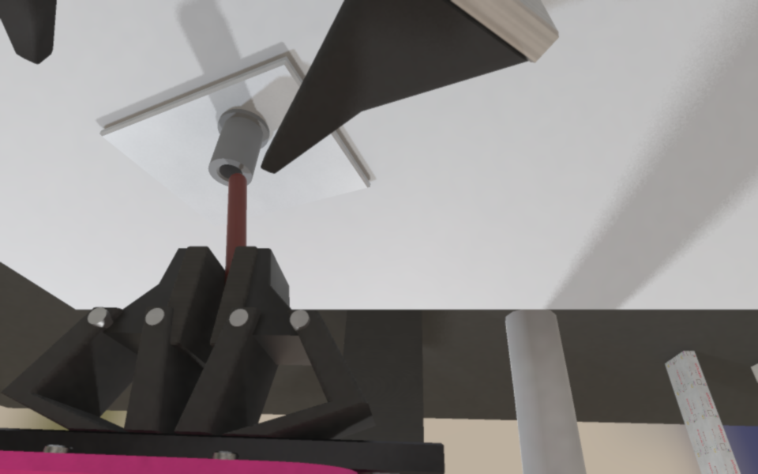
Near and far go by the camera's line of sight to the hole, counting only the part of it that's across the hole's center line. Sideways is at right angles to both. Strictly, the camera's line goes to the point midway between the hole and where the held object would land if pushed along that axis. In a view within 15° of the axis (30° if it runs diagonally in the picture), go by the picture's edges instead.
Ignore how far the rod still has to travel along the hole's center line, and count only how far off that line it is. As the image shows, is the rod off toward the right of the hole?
Yes
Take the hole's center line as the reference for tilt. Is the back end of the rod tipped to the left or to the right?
right
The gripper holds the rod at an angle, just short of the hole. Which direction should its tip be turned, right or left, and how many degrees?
Right, 11 degrees
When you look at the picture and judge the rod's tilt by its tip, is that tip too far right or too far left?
The tip is too far left.
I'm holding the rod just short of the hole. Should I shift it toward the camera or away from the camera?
I should shift it away from the camera.
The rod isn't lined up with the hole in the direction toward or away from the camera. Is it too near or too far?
Too near
